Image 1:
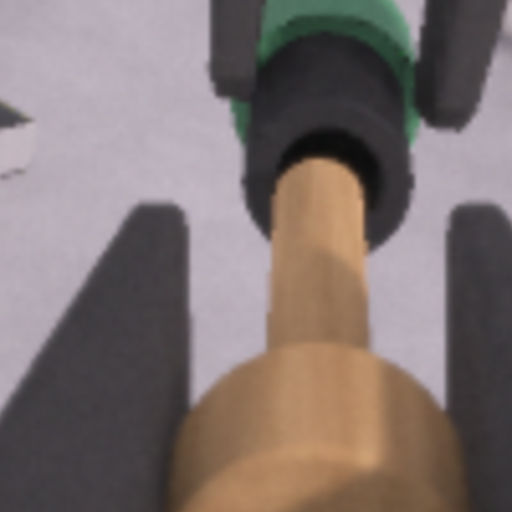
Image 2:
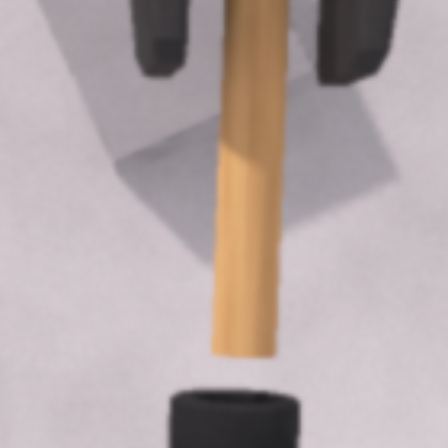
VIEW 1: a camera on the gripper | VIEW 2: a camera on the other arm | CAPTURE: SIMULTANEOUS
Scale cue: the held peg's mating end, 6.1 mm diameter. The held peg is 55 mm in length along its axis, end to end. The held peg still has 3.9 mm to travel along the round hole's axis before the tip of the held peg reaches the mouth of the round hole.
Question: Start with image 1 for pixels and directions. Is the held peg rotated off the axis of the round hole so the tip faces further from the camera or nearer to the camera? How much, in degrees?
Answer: 0°
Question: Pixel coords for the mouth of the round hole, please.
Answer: [327, 183]
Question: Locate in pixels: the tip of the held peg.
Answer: [318, 201]
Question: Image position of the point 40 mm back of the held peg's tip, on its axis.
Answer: [318, 457]
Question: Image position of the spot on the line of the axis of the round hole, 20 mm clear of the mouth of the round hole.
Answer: [329, 285]
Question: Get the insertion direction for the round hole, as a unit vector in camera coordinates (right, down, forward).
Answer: [0.03, -0.16, 0.99]
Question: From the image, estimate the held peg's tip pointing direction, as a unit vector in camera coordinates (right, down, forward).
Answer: [0.03, -0.16, 0.99]
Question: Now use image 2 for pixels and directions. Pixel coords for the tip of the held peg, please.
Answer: [243, 354]
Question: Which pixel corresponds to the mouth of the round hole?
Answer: [235, 396]
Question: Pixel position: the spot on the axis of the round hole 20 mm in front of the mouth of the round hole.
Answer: [243, 182]
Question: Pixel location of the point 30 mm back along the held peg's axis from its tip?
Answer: [256, 33]
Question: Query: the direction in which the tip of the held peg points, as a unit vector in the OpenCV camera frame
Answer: [-0.04, 1.00, 0.01]
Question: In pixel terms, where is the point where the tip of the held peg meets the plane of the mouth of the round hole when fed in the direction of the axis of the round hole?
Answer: [242, 396]
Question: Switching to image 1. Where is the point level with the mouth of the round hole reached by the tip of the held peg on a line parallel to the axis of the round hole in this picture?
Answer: [318, 183]
